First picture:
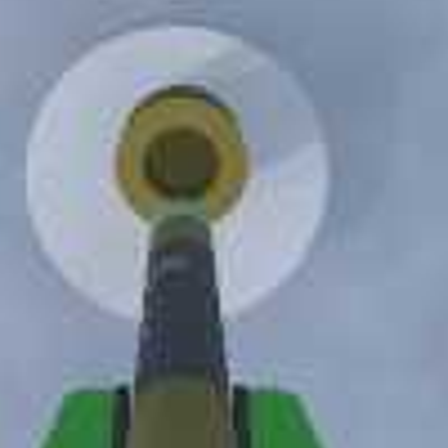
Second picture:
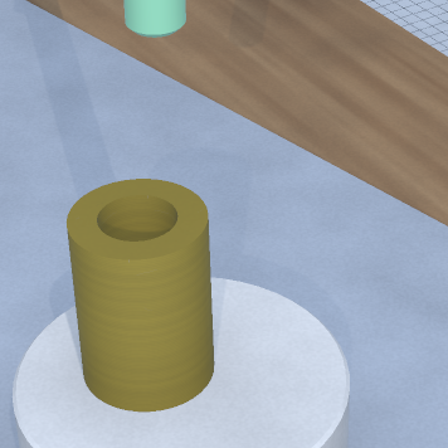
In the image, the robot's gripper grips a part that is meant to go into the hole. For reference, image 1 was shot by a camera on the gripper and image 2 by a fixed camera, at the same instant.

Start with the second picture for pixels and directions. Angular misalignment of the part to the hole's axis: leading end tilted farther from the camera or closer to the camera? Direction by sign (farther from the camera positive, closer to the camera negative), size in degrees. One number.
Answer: 0
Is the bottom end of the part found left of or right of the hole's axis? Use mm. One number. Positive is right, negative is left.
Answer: 5
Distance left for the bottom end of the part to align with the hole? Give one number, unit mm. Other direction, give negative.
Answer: 5
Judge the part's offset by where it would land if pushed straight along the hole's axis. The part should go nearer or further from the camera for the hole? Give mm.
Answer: Further, 2 mm.
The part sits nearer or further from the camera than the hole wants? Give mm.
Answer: Nearer, 2 mm.
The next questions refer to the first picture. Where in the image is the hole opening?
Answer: (181, 165)
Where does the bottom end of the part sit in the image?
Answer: (181, 228)
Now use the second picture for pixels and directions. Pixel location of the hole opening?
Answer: (137, 217)
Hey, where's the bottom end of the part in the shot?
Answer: (155, 26)
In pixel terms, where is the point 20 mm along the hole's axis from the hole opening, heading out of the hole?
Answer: (129, 118)
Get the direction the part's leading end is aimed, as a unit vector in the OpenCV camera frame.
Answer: [0.02, 0.80, 0.60]
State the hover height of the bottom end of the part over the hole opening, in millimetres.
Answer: 38 mm
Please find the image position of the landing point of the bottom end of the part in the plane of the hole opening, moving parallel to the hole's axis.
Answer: (167, 222)
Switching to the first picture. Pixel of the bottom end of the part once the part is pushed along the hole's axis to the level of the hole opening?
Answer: (181, 195)
